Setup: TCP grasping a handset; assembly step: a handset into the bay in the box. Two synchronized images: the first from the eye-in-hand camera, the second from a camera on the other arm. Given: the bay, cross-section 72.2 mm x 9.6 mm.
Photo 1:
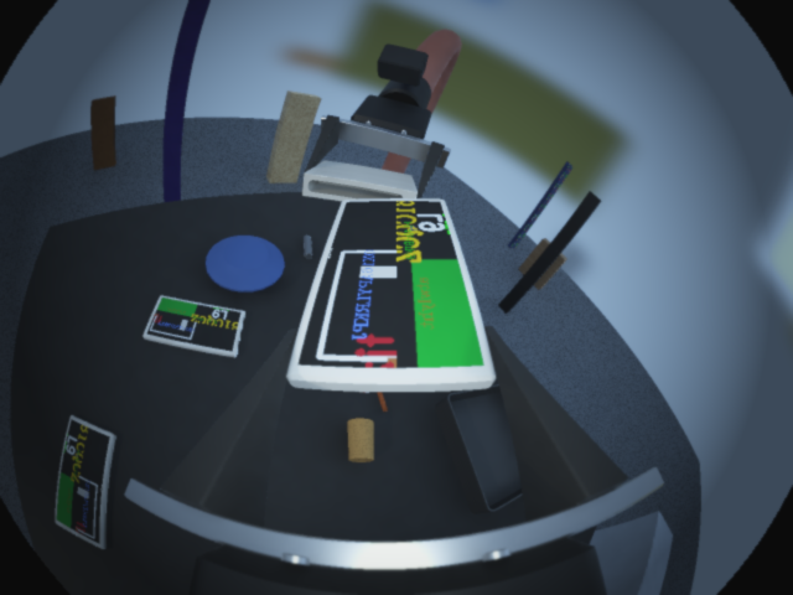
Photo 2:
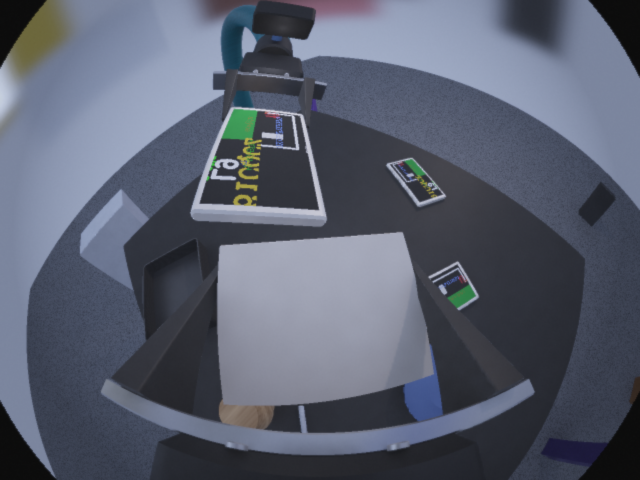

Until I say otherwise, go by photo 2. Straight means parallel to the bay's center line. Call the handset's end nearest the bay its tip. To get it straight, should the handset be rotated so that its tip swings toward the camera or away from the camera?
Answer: Away from the camera

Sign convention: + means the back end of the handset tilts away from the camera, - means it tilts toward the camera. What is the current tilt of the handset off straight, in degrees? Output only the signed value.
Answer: +9

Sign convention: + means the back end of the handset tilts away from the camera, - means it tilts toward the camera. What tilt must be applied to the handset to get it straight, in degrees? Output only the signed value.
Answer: -9

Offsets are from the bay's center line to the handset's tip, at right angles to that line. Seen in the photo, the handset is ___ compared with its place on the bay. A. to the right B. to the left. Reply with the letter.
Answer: B

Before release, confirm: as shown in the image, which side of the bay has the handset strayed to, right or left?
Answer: Left

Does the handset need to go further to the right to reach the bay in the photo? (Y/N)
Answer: Y
